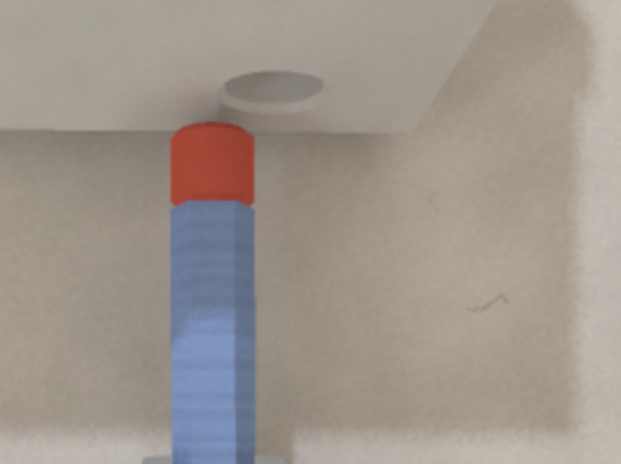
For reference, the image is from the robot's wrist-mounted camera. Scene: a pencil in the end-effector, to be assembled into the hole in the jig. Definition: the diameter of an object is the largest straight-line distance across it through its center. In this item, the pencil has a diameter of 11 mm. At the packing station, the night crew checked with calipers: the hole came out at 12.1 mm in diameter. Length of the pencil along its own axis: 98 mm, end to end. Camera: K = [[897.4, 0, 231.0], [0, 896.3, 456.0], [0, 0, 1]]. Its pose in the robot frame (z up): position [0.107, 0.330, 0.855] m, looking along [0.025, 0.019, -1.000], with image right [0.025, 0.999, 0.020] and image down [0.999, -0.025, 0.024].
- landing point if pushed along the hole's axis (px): (212,111)
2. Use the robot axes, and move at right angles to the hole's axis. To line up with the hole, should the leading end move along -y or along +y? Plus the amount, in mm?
8 mm +y
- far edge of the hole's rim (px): (272,111)
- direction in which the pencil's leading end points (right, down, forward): [0.00, -1.00, -0.04]
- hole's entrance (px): (273,93)
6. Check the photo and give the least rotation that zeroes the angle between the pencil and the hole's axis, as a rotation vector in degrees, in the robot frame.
[0, -1, 0]
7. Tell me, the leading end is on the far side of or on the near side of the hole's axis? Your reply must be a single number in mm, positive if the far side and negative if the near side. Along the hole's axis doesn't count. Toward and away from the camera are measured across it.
6
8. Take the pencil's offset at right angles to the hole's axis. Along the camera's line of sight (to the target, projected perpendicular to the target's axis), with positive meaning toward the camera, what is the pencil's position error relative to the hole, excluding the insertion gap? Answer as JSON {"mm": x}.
{"mm": -6}
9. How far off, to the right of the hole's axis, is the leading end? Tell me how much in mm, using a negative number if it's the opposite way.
-8
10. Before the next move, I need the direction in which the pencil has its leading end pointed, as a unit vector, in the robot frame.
[-1.00, 0.02, 0.01]
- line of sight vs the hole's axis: 69°
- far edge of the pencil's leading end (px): (213,143)
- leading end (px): (212,133)
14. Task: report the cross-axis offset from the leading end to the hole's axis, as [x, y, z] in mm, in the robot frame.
[0.2, 7.5, 6.3]
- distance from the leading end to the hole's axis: 10 mm
